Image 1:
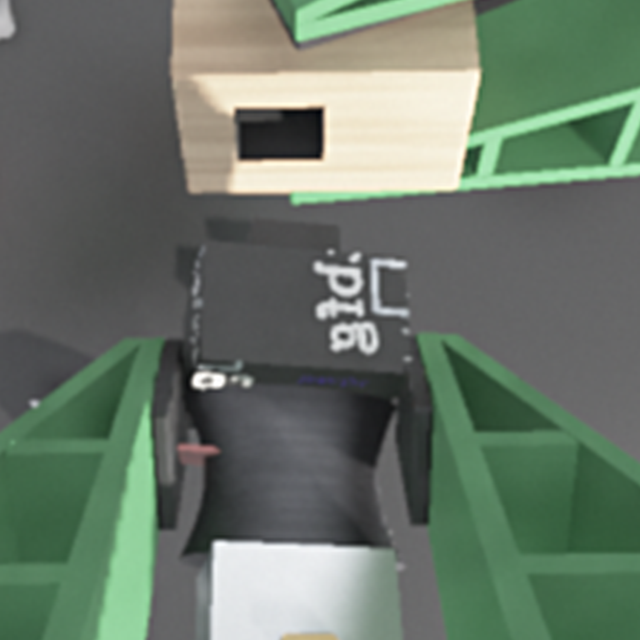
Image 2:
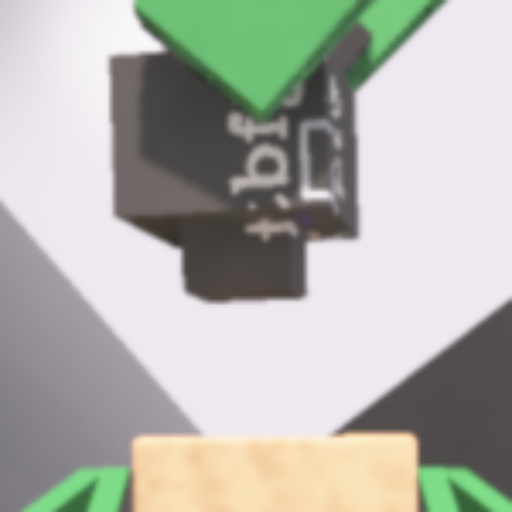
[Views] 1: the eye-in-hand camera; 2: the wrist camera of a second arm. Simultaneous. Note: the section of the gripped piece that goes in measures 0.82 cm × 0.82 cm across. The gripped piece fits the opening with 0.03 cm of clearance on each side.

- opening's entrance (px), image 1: (280, 135)
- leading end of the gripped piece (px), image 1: (288, 243)
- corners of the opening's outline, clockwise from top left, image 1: (232, 107), (326, 105), (324, 161), (237, 162)
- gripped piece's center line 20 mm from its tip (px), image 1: (291, 439)
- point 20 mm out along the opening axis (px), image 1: (283, 317)
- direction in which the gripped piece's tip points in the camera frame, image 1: [-0.02, -0.92, 0.39]
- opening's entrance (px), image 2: (278, 438)
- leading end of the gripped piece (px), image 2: (247, 296)
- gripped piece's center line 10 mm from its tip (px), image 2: (243, 164)
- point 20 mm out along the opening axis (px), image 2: (276, 175)
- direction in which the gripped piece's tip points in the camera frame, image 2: [0.03, 1.00, 0.07]
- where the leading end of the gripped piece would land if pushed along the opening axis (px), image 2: (248, 438)
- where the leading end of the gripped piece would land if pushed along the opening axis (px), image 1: (286, 149)
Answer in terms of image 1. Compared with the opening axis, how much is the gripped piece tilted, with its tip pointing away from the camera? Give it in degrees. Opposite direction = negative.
-1
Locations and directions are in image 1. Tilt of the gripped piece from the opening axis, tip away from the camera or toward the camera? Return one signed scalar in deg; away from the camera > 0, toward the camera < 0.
-1
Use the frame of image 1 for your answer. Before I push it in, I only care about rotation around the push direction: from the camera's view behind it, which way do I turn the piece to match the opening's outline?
Counterclockwise
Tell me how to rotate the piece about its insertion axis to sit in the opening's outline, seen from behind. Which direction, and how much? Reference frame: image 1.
Counterclockwise, 12 degrees
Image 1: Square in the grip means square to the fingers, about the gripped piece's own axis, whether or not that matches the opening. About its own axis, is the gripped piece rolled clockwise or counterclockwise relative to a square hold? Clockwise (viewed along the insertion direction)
clockwise
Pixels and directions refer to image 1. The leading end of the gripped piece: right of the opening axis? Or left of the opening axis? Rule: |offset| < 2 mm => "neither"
neither
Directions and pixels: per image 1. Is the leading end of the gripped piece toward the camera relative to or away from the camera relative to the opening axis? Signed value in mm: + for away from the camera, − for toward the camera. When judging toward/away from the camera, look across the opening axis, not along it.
2
